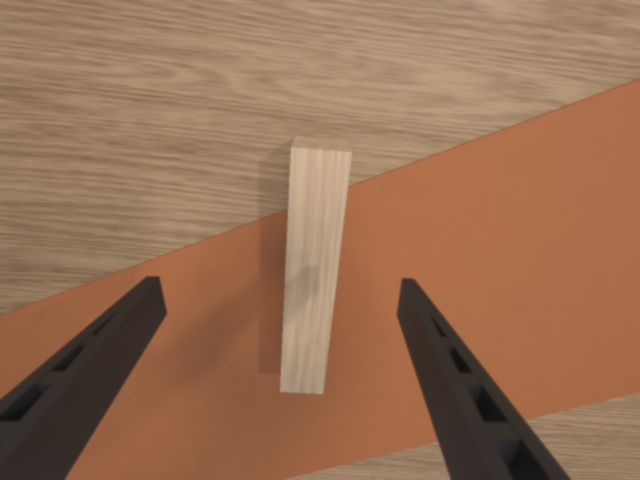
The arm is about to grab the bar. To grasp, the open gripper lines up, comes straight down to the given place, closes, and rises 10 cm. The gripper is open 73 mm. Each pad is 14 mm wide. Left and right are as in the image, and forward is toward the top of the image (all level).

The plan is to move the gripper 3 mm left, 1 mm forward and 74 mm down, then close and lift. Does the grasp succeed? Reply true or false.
true

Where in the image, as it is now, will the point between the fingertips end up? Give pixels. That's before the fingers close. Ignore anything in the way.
(289, 210)

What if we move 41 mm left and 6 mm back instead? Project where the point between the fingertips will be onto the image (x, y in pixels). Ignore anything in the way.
(153, 312)
